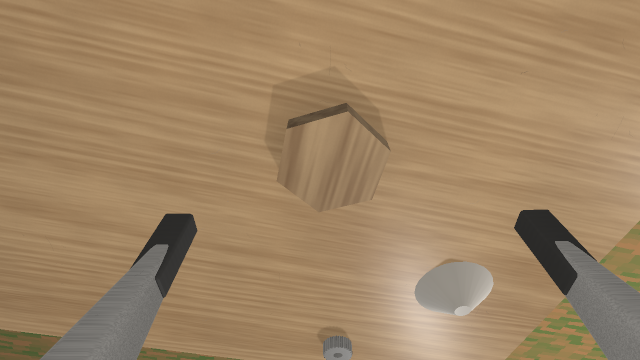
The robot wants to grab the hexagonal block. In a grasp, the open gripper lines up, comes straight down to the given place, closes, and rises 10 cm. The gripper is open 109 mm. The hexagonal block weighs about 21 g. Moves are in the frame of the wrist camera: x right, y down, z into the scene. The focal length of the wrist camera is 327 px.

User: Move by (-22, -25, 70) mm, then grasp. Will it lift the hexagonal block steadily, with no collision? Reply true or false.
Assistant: true

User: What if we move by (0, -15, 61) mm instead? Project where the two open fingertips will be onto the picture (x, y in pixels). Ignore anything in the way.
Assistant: (239, 179) and (446, 177)

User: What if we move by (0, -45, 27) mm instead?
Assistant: (219, 108) and (477, 104)

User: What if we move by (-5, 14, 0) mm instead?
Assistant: (180, 262) and (500, 259)

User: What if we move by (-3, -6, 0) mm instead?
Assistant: (187, 203) and (507, 200)
